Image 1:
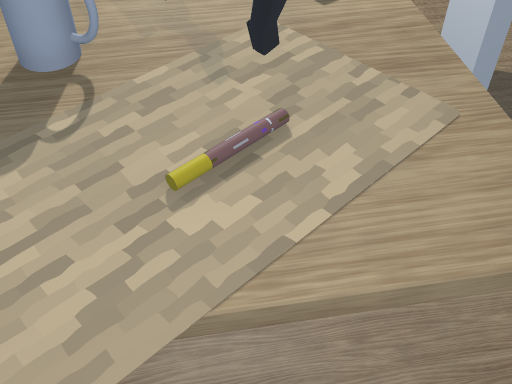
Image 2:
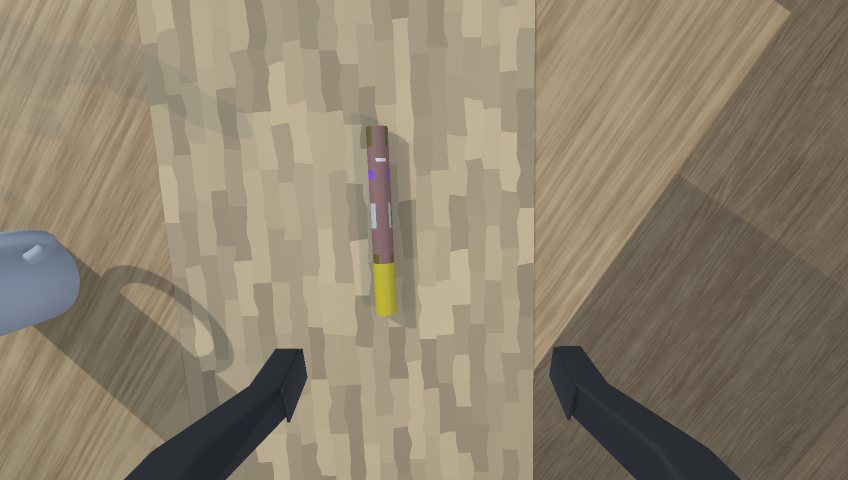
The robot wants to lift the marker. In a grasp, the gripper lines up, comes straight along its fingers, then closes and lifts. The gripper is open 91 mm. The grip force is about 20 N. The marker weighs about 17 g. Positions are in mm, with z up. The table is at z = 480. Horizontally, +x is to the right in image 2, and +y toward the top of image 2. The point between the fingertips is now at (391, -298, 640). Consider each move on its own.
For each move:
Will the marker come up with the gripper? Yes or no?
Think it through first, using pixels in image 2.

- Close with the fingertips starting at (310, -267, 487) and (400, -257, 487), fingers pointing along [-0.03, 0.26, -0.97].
Open fingertips: (320, 231) and (439, 217)
Their height above the table: 7 mm
Way in: clear.
The fingers overlap it by 11 mm from their tips.
Width at the pads: 16 mm
Once gripped, the pads press on it head-on.
Weight: about 17 g
Center of mass: (381, 223)
The pads can hold that.
Answer: Yes

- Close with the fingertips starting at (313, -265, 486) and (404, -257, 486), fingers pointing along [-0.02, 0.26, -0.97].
Open fingertips: (324, 228) and (444, 217)
Their height above the table: 6 mm
Way in: clear.
The fingers overlap it by 12 mm from their tips.
Width at the pads: 16 mm
Once gripped, the pads press on it head-on.
Weight: about 17 g
Center of mass: (381, 223)
The pads can hold that.
Answer: Yes

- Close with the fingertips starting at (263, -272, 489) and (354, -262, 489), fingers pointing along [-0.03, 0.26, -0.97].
Open fingertips: (258, 237) and (377, 223)
Their height above the table: 9 mm
Way in: a finger hits the marker at (381, 236).
Answer: No
